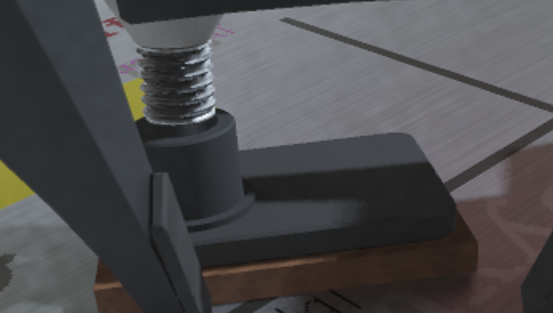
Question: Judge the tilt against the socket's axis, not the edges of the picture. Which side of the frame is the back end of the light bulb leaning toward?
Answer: Right
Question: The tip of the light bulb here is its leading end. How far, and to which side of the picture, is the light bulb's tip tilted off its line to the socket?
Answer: 4° to the left
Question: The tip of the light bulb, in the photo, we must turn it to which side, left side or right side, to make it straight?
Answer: right
